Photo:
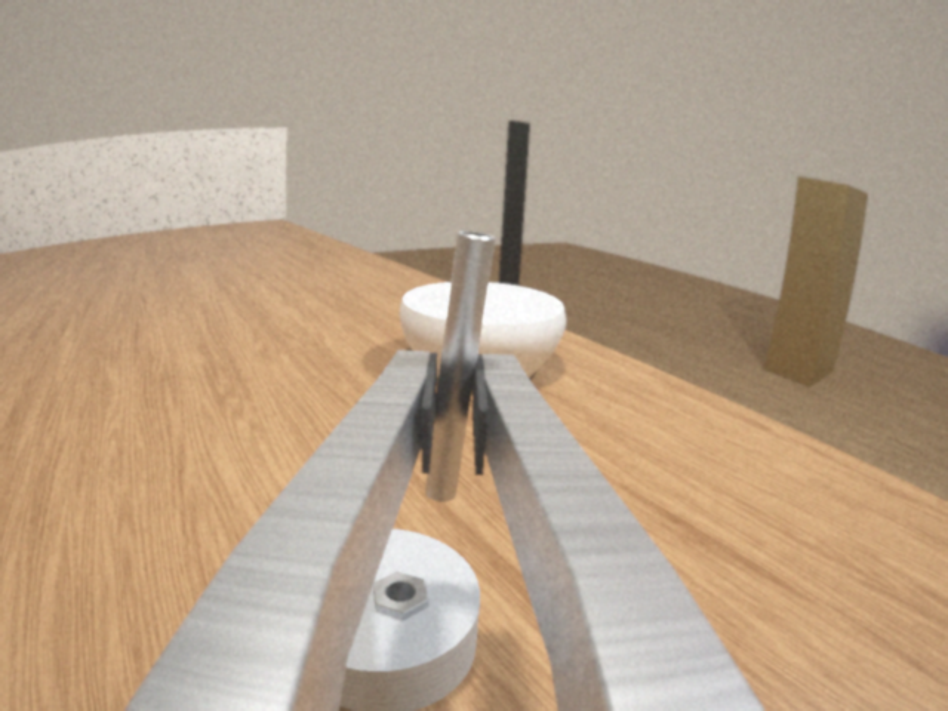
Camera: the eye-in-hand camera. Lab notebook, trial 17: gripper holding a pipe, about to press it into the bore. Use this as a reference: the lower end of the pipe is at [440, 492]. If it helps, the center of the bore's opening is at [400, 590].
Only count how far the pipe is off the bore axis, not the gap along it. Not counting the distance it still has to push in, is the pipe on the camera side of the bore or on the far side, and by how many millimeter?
On the far side, 5 mm.
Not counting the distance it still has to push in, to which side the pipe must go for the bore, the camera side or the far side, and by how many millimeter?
To the camera side, 5 mm.
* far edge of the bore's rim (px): [400, 580]
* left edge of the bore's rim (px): [385, 590]
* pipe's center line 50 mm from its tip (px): [464, 323]
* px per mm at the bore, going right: 3.2
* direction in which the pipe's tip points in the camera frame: [-0.14, 0.93, 0.33]
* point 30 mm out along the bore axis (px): [397, 517]
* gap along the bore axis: 35 mm
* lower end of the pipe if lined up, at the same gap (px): [396, 502]
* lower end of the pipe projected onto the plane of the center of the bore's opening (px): [438, 579]
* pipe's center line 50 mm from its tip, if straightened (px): [445, 321]
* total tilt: 5°
